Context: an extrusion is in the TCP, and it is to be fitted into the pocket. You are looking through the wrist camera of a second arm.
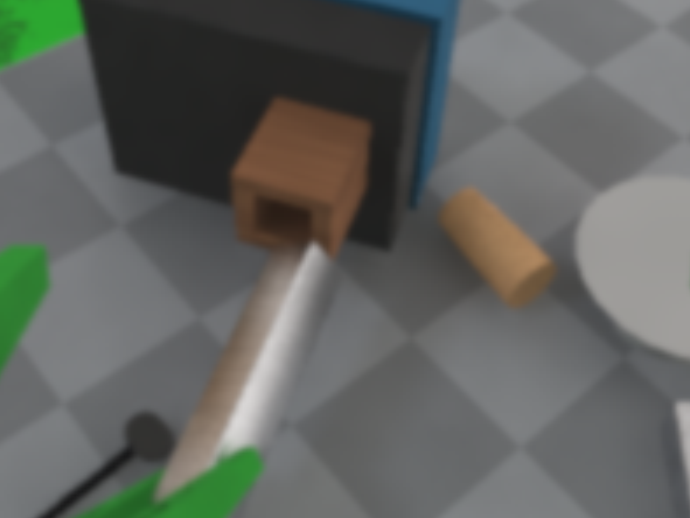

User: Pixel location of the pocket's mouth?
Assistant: (282, 223)
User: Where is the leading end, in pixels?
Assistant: (309, 260)
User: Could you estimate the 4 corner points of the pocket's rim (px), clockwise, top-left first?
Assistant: (252, 194), (311, 211), (311, 250), (254, 233)
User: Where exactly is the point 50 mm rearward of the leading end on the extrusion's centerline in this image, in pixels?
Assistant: (230, 433)
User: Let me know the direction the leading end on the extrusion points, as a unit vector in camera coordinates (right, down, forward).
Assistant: [0.34, -0.77, 0.54]
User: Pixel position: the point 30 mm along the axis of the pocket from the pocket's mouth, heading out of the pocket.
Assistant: (236, 313)
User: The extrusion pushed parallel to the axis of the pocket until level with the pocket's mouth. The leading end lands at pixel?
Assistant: (313, 252)
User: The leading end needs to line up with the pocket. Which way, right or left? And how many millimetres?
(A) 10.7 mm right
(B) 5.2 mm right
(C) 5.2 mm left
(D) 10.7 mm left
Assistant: D
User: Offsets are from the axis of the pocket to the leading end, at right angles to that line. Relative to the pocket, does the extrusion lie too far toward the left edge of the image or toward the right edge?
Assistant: It lies too far toward the right edge.
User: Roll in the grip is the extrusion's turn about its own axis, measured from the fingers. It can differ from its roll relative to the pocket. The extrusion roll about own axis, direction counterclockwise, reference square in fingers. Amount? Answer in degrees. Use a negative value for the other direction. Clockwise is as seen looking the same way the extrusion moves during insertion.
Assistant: -7.1
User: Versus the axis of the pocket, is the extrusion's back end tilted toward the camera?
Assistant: No
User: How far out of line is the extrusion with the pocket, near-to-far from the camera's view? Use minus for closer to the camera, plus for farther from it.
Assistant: +6.0 mm
